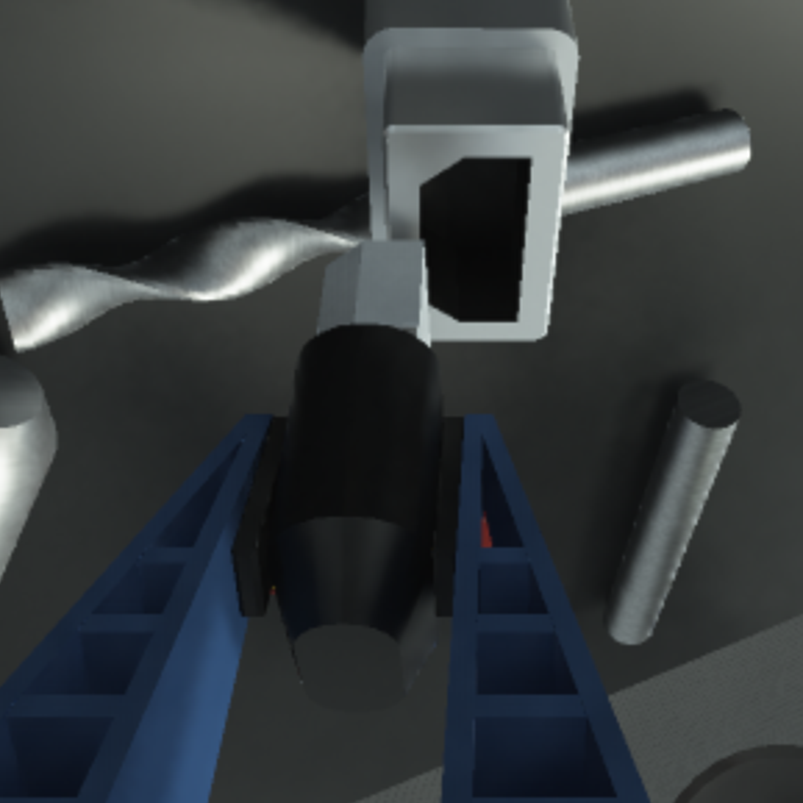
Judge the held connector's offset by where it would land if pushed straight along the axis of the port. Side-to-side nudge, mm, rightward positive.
8.8 mm
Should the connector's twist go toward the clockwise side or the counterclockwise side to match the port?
clockwise
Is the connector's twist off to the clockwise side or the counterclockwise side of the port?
counterclockwise
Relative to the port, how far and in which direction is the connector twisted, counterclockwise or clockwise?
It's twisted 3° counterclockwise.
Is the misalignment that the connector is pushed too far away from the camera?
Yes
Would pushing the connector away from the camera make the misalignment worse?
Yes
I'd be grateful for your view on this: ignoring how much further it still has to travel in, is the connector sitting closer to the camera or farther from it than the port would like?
farther
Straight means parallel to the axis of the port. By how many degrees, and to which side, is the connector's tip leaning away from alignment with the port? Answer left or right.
2 degrees, right
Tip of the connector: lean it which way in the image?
Left
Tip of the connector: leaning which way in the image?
Right
